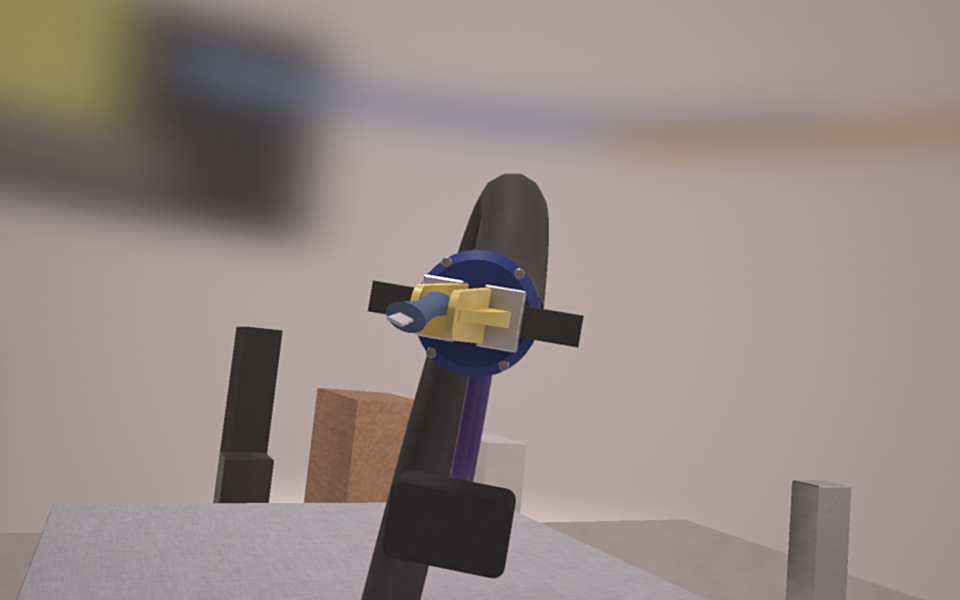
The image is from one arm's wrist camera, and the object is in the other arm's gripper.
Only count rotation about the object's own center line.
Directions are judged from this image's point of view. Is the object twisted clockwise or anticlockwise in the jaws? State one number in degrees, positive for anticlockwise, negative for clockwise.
-18
